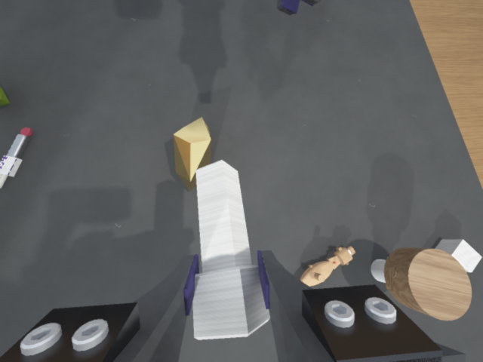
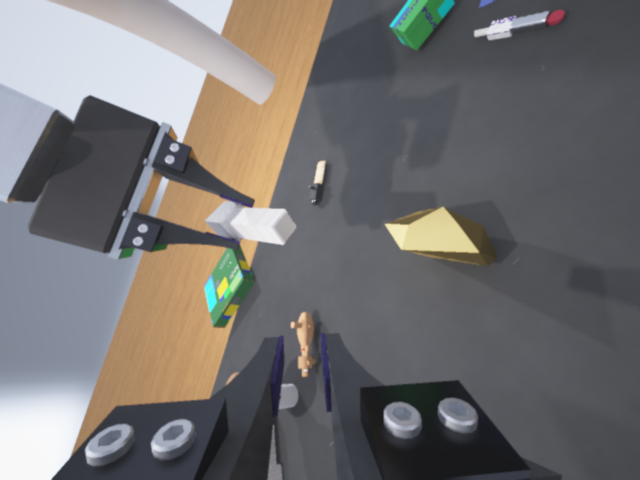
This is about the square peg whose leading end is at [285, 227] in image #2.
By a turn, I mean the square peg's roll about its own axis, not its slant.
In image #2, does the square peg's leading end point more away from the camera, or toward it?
Toward
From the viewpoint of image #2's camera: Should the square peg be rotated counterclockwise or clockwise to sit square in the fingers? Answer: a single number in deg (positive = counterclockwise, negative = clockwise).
28
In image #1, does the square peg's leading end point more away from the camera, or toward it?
Away
